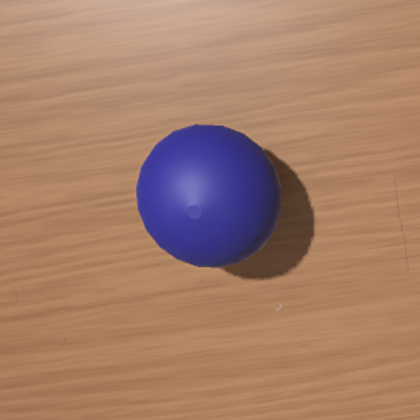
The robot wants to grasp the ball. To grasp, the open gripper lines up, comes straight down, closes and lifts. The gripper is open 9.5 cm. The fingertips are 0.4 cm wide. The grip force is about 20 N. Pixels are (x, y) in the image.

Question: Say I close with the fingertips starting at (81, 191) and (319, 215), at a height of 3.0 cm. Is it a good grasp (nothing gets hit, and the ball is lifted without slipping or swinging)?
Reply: Yes.
